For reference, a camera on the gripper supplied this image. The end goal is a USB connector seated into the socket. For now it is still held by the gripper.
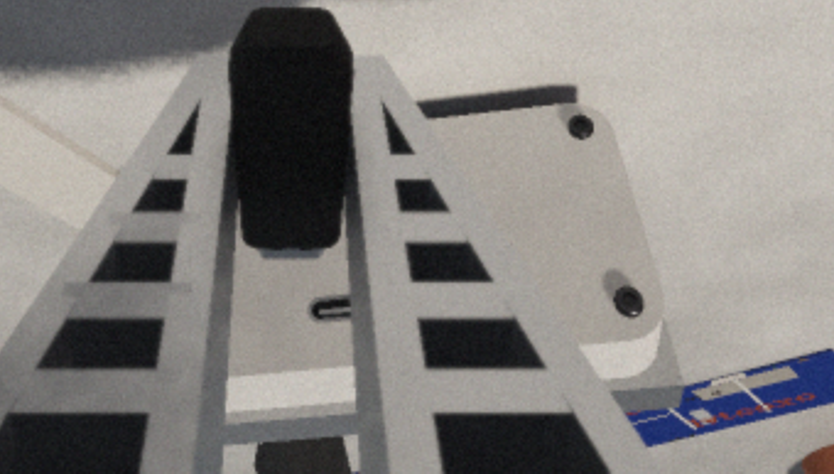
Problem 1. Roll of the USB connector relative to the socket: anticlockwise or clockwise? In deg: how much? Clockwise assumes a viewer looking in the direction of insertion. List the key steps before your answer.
Across its tip, its midline runs from (258, 250) to (323, 250)
Matched to the socket, that would run from (258, 250) to (323, 249)
So it's rolled about 1° clockwise
Answer: 1° clockwise
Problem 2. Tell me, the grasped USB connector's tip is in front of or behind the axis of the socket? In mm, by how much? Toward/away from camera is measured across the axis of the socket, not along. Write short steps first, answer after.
Tip at (291, 250), socket at (338, 308)
Gap along the axis ≈ 40.8 mm
Pushed straight in, it lands at (337, 377)
Its miss has a component of 63.9 px toward the viewer
Scale that way ≈ 6.45 px/mm
Offset = 63.9 / 6.45 = 9.9 mm
Answer: 9.9 mm in front
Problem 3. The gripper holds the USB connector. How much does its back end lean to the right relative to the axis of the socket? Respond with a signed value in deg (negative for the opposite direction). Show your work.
Tip at (291, 250)
30 mm back along its center line: (291, 127)
If it were straight, that would be at (241, 114)
The difference has a component of 43.0 px to the right
At about 9.63 px/mm, that's 43.0 / 9.63 = 4.5 mm
Its back end leans asin(4.5 / 30) = 9° that way, so its tip points to the left
Answer: 9
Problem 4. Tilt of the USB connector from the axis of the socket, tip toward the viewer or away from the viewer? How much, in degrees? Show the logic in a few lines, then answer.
If it were straight, the USB connector would be seen about 29° from end-on
It's seen about 23° from end-on
Its back end leans 29 - 23 = 6° toward the viewer, so its tip points away from the viewer
Answer: 6° away
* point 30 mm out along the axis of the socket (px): (307, 214)
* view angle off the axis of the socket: 25°
